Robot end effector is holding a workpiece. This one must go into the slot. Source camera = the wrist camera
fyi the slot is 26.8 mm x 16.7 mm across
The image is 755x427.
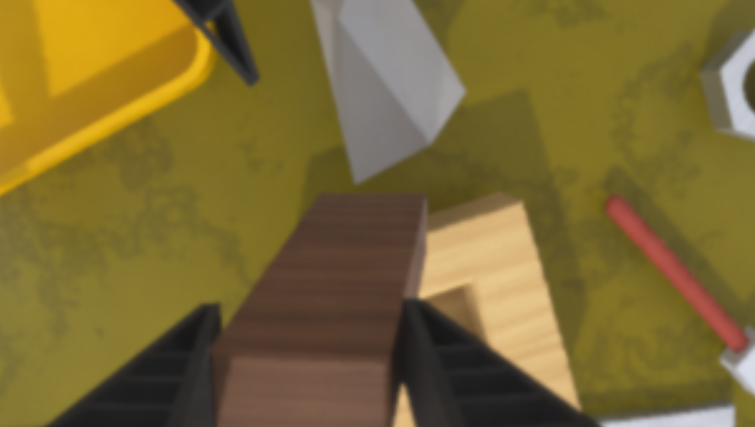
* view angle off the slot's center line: 14.7°
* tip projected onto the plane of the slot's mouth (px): [372, 219]

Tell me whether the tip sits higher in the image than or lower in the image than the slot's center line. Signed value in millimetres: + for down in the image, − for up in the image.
-26

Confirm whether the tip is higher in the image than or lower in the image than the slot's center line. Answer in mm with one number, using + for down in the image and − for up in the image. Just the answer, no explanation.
-26
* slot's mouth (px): [424, 337]

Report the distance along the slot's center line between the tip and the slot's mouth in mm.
Hard to tell from nearly end-on: roughly 0 to 17 mm. A side view would settle it.
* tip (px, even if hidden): [373, 221]
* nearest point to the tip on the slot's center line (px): [426, 341]
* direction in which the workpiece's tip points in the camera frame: [0.16, -0.19, 0.97]

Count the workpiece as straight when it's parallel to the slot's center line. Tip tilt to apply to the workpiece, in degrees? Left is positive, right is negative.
+9.3°

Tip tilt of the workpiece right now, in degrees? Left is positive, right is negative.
-9.3°
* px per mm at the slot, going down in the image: 4.4

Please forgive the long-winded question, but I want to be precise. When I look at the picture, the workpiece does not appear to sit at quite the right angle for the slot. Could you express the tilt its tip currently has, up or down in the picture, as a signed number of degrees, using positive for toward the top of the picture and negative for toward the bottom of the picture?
+8.4°

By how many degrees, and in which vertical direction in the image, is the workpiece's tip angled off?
8.4° up

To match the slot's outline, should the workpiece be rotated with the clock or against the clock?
against

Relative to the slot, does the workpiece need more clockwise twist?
No.
